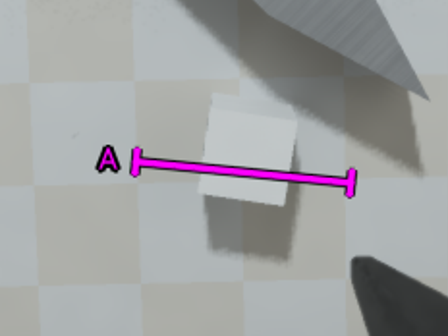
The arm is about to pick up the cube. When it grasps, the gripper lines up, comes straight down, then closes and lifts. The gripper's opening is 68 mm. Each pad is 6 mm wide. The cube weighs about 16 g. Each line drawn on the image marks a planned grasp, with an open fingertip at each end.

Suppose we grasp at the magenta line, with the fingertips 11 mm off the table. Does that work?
Yes
